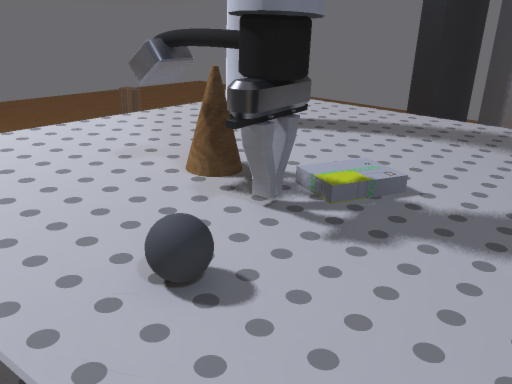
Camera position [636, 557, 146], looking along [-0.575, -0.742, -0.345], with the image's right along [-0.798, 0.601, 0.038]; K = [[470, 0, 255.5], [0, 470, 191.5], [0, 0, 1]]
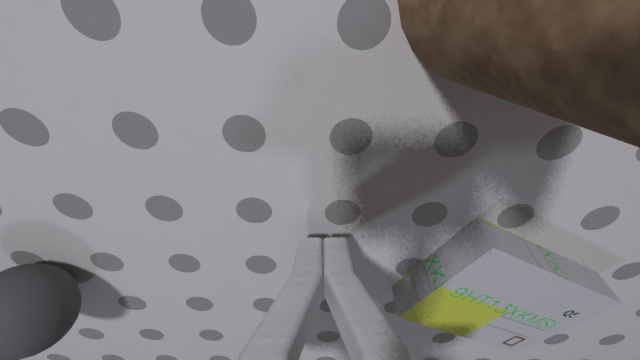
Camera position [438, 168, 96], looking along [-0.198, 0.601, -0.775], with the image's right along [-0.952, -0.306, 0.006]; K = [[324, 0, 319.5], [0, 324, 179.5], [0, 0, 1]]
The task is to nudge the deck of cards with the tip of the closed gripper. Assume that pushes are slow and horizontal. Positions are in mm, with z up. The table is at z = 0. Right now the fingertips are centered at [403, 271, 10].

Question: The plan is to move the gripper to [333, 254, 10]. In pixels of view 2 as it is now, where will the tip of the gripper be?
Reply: [491, 258]

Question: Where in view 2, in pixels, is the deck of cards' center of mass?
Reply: [499, 294]

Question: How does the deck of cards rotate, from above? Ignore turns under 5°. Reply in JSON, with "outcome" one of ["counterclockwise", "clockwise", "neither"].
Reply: {"outcome": "clockwise"}

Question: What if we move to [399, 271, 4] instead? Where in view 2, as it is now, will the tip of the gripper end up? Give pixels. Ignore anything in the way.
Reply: [332, 242]

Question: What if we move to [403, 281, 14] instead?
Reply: [316, 273]

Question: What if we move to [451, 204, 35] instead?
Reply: [201, 104]

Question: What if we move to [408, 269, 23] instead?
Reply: [310, 272]
